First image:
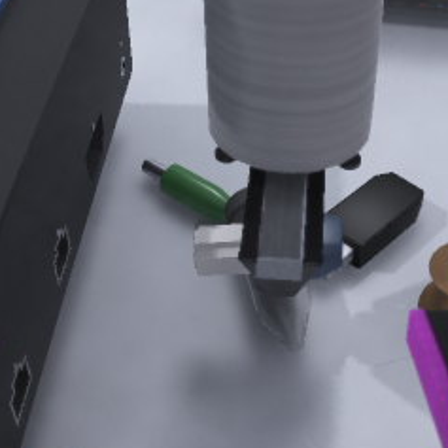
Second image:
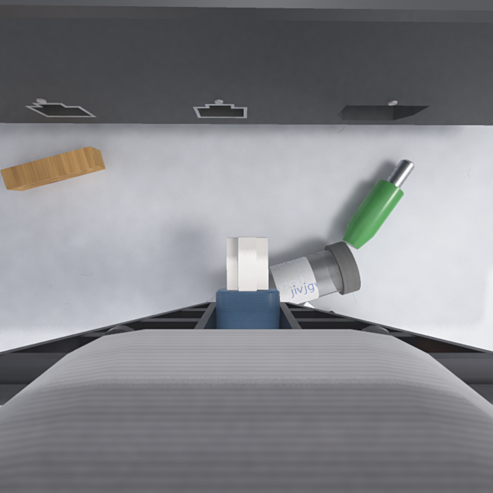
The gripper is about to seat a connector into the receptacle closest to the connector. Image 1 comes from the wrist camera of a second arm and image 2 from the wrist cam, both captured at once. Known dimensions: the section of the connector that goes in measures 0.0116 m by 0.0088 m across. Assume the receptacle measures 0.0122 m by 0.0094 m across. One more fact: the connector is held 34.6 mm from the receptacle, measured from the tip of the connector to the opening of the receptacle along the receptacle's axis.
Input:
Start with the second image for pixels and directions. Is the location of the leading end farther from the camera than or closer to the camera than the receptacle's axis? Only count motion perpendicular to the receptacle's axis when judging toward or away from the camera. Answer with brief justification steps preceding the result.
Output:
The second image: leading end at [247, 237], receptacle at [221, 112]
The first image: leading end at [198, 251], receptacle at [62, 255]
Let g be the gap along the axis, d the offset away from the second image's camera, and s the offset to the right in the second image
s ≈ 7.1 mm
In the second image it looks 33.5 mm out along the axis: 0.95 g + 0.3 d - 0.01 s = 33.5
In the first image it looks -3.8 mm across the axis (down is positive): 0.69 d - 0.72 s = -3.8
Solving: g = 34.7 mm, d = 1.9 mm
So: Farther

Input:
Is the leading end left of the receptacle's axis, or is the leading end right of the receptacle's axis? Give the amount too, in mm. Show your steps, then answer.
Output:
Leading end at [247, 237], receptacle at [221, 112]
Gap along the axis ≈ 34.6 mm
Pushed straight in, it lands at [247, 115]
Its miss has a component of 25.8 px right
Scale that way ≈ 3.61 px/mm
Offset = 25.8 / 3.61 = 7.1 mm
So: Right, 7.1 mm

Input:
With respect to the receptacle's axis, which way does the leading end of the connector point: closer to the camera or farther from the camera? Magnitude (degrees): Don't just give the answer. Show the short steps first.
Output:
If it were straight, the connector would be seen about 95° from end-on
It's seen about 86° from end-on
Its tail end leans 95 - 86 = 9° closer to the camera, so its leading end points farther from the camera
So: Farther, 9 deg
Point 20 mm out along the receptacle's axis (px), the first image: [137, 261]
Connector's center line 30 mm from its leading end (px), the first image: [312, 244]
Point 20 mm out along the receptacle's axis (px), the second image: [222, 186]
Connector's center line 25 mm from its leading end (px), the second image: [248, 324]
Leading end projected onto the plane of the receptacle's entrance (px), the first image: [69, 242]
